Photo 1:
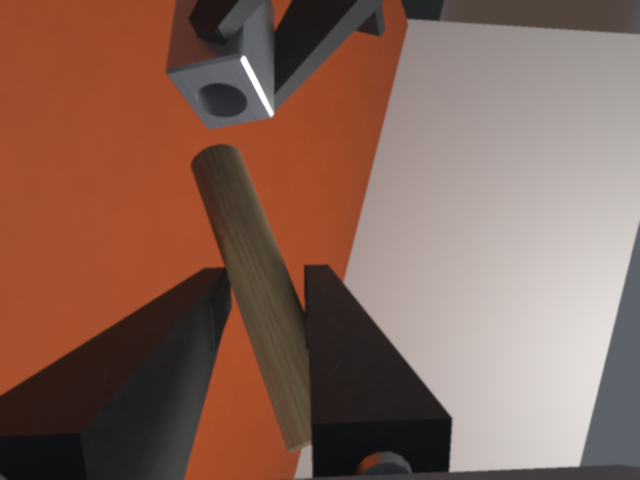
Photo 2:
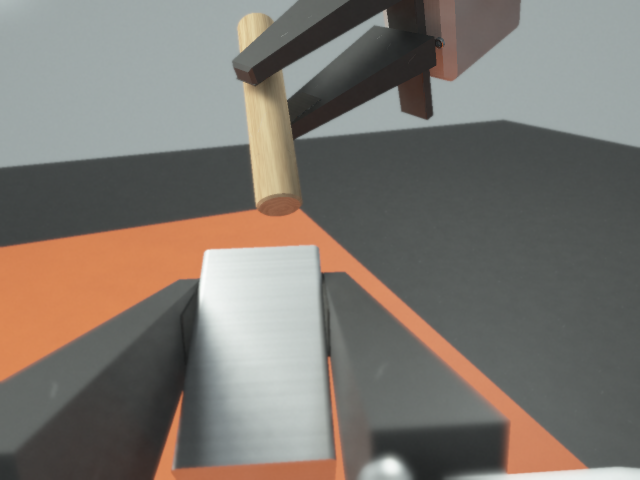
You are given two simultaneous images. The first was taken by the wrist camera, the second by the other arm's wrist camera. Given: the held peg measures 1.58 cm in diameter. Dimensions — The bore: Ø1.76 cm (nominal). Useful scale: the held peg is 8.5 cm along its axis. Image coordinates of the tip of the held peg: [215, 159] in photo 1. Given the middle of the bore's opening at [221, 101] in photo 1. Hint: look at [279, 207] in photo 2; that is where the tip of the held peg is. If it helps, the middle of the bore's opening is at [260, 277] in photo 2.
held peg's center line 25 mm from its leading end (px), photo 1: [240, 226]
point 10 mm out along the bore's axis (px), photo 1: [220, 124]
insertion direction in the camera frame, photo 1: [-0.04, -0.90, 0.43]
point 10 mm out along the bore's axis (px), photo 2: [261, 252]
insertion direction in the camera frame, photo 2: [0.06, 0.71, -0.70]
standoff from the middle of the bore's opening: 28.4 mm
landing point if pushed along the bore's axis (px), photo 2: [279, 272]
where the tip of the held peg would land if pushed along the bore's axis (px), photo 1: [220, 88]
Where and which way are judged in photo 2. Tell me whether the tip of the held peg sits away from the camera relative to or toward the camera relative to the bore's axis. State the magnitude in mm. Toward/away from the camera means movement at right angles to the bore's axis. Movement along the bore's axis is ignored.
2.7 mm toward
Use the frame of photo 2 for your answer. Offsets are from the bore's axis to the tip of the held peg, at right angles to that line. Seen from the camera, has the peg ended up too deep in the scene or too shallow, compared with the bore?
Too shallow
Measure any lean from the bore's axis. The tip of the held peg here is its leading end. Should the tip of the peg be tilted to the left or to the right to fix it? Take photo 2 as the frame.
The tip should be tilted to the left.
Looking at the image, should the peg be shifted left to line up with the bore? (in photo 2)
Yes
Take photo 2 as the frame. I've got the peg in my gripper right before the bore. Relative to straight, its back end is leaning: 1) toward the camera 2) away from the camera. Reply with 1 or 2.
1
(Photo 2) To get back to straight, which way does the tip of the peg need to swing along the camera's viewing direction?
Toward the camera
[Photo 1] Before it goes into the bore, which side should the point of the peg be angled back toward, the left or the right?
It should be angled back toward the right.
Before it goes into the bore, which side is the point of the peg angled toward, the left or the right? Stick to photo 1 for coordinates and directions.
It's angled toward the left.
